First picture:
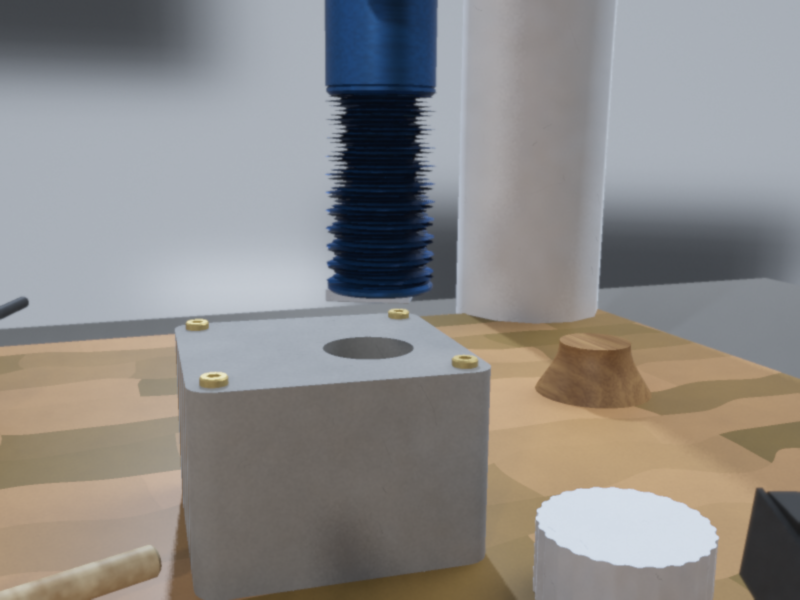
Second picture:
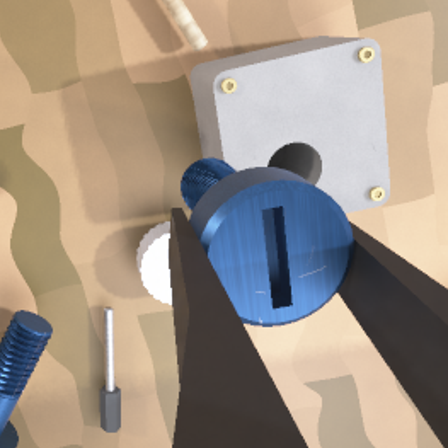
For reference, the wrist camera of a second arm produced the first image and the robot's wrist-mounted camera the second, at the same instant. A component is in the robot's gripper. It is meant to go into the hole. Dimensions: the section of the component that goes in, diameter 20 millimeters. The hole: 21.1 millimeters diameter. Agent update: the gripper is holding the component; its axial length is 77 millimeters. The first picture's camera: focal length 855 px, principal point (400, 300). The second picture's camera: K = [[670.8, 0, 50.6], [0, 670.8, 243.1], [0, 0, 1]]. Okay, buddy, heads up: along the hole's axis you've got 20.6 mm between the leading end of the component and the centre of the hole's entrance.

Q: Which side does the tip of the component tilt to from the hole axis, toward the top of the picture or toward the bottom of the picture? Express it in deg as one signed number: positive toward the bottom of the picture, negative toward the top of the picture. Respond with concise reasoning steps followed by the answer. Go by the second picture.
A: Tip at (207, 184)
50 mm back along its center line: (246, 225)
If it were straight, that would be at (246, 225)
The difference has a component of 0.0 px toward the top of the picture
At about 3.44 px/mm, that's 0.0 / 3.44 = 0.0 mm
Its back end leans asin(0.0 / 50) = 0° that way
=> 0

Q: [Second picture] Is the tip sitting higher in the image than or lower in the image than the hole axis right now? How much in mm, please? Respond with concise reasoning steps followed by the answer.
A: Tip at (207, 184), hole at (294, 169)
Gap along the axis ≈ 20.6 mm
Pushed straight in, it lands at (195, 172)
Its miss has a component of 2.2 px toward the bottom of the picture
Scale that way ≈ 2.6 px/mm
Offset = 2.2 / 2.6 = 0.8 mm
=> Lower, 0.8 mm

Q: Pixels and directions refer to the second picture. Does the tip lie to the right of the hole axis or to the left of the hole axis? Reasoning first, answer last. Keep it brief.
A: Tip at (207, 184), hole at (294, 169)
Gap along the axis ≈ 20.6 mm
Pushed straight in, it lands at (195, 172)
Its miss has a component of 98.6 px to the left
Scale that way ≈ 2.64 px/mm
Offset = 98.6 / 2.64 = 37.3 mm
=> Left

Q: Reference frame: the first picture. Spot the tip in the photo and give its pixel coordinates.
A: (379, 289)

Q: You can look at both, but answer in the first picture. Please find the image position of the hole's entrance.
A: (368, 347)

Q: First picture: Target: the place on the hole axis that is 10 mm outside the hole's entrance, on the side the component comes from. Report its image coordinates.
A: (368, 305)

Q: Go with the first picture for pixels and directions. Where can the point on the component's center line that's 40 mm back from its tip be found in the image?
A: (381, 63)

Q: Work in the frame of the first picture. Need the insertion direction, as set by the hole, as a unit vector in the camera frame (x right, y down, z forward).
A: [-0.01, 0.98, 0.20]

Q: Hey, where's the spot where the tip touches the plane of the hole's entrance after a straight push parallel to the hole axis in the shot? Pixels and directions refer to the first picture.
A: (379, 397)
